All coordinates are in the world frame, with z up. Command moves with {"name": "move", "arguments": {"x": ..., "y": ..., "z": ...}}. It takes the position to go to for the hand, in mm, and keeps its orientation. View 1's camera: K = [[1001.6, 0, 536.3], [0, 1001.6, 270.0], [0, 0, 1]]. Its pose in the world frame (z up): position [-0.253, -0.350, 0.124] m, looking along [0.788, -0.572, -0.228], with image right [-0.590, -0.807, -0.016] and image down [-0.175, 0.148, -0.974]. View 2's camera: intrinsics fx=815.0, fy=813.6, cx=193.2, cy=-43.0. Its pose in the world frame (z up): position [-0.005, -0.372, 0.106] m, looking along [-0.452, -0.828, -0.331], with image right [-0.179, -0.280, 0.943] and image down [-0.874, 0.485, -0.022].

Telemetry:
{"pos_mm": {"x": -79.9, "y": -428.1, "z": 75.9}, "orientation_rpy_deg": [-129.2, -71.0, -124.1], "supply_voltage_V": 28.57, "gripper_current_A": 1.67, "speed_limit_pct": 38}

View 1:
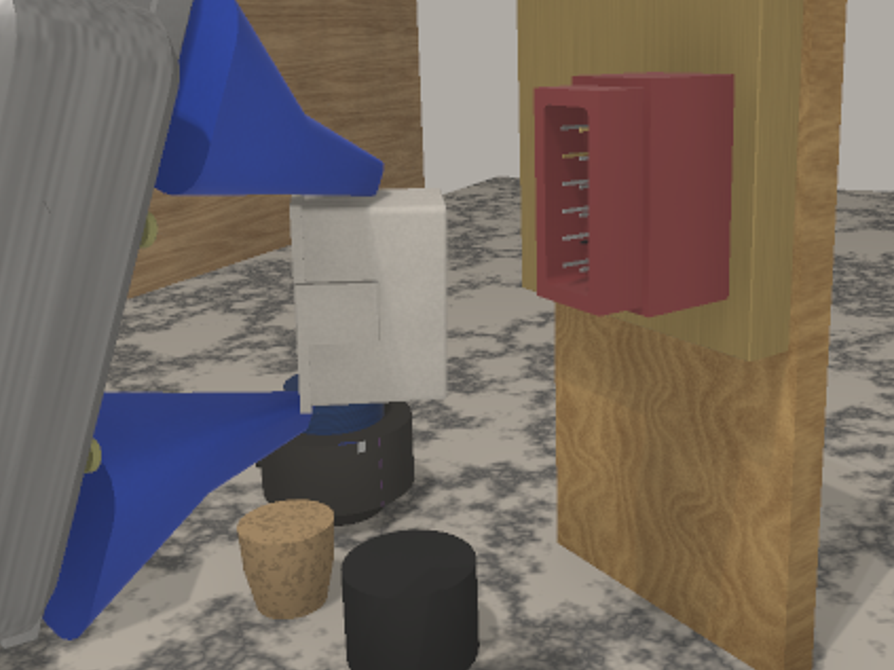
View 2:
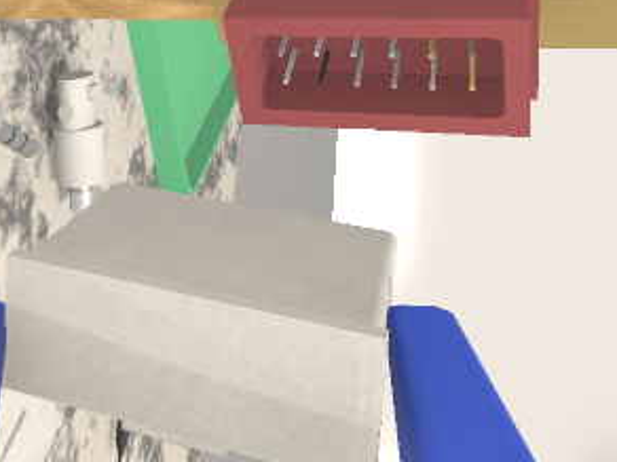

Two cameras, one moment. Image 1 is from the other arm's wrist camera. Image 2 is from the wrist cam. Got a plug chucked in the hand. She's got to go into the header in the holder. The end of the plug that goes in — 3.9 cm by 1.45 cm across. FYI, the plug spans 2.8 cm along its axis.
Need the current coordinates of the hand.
{"x": -79.9, "y": -428.1, "z": 75.9}

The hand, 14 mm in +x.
{"name": "move", "arguments": {"x": -65.9, "y": -428.1, "z": 75.9}}

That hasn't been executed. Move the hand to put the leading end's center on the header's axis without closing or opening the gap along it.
{"name": "move", "arguments": {"x": -75.0, "y": -428.1, "z": 89.9}}
